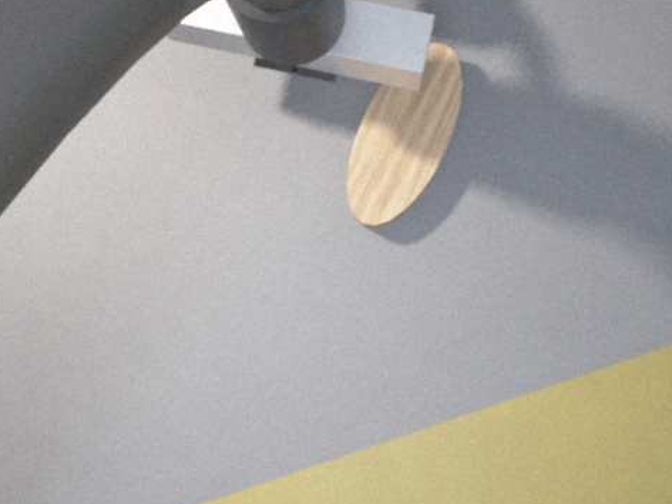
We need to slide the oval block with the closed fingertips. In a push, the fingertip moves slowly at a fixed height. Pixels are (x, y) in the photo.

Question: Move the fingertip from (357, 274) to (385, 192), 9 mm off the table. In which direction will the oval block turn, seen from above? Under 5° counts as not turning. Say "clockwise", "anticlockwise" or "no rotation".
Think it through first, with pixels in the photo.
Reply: In the photo, it goes mostly up.
The center of mass is at (404, 137).
The push's line passes through the center of mass.
Pushing up, through the center of mass, slides it with almost no turn.
Answer: no rotation
